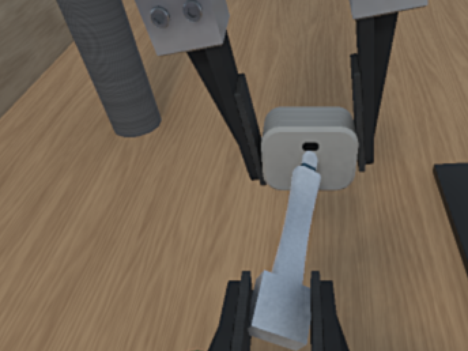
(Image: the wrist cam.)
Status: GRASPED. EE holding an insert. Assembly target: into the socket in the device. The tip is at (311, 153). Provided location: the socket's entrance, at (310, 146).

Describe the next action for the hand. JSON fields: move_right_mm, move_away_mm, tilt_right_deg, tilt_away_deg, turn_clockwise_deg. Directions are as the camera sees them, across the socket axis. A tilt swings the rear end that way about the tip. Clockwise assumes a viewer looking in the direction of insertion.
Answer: {"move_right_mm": -0.1, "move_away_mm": 0.2, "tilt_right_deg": 10, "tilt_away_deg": -14, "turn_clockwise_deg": -28}

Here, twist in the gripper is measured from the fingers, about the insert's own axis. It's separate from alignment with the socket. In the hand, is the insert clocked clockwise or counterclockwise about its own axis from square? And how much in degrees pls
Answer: 26° clockwise

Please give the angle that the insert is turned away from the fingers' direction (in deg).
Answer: 17

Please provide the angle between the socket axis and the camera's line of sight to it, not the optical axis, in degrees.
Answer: 26

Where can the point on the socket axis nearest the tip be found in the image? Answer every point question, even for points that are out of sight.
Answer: (310, 154)

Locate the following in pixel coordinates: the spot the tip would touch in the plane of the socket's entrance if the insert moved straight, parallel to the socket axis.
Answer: (310, 146)
